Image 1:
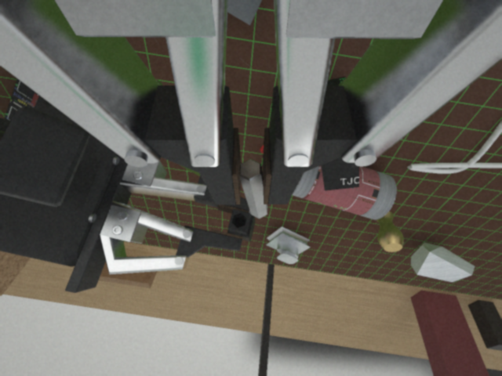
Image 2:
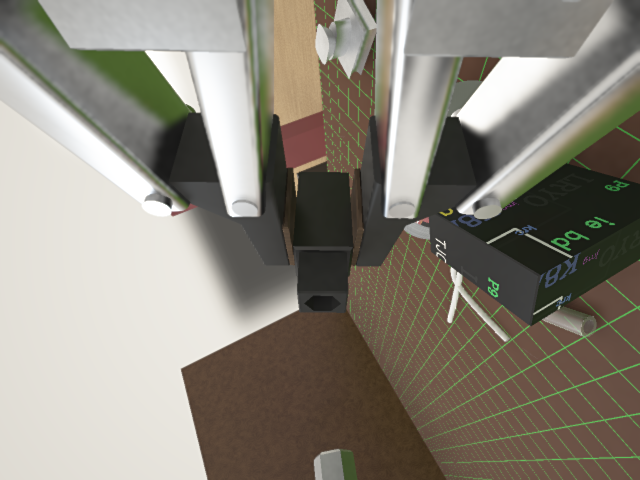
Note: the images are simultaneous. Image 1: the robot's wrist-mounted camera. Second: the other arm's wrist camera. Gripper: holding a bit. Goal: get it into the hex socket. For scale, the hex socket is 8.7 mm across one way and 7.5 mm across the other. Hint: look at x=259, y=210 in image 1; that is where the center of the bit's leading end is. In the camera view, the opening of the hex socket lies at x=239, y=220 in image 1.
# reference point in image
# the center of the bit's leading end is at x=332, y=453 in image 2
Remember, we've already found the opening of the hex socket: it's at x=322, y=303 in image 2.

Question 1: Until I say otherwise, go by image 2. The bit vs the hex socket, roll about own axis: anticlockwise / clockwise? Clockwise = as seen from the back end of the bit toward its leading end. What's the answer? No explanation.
Anticlockwise
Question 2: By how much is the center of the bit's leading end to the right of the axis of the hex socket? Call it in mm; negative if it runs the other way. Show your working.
Leading end at x=332, y=453, hex socket at x=322, y=303
Gap along the axis ≈ 28.3 mm
Pushed straight in, it lands at x=331, y=324
Its miss has a component of 9.1 px to the right
Scale that way ≈ 4.07 px/mm
Offset = 9.1 / 4.07 = 2.2 mm
So: 2.2
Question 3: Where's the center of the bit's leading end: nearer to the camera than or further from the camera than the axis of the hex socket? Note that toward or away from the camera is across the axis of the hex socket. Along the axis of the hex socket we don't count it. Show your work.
Leading end at x=332, y=453, hex socket at x=322, y=303
Gap along the axis ≈ 28.3 mm
Pushed straight in, it lands at x=331, y=324
Its miss has a component of 20.4 px further from the camera
Scale that way ≈ 1.79 px/mm
Offset = 20.4 / 1.79 = 11.4 mm
So: Further
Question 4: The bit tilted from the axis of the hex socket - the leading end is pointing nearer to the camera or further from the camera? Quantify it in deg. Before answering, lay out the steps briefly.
If it were straight, the bit would be seen about 85° from end-on
It's seen about 79° from end-on
Its back end leans 85 - 79 = 6° nearer to the camera, so its leading end points further from the camera
So: Further, 6°
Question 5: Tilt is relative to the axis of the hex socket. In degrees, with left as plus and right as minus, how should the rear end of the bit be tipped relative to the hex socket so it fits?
+8°
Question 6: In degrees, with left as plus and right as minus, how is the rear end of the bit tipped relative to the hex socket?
-8°
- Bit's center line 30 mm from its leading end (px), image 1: x=252, y=180
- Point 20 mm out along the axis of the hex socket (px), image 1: x=235, y=213
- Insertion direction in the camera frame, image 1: [0.02, 0.29, 0.96]
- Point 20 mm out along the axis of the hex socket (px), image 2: x=321, y=396
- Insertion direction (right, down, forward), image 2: [0.00, -0.79, 0.62]
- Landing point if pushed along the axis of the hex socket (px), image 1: x=259, y=220
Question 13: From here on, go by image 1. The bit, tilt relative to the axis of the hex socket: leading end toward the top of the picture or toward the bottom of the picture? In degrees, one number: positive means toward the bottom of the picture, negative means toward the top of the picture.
9
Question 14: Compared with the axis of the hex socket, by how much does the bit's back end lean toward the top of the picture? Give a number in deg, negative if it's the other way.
9
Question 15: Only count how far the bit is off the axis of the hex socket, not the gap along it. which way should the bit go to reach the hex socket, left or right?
left
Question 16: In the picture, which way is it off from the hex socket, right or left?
right
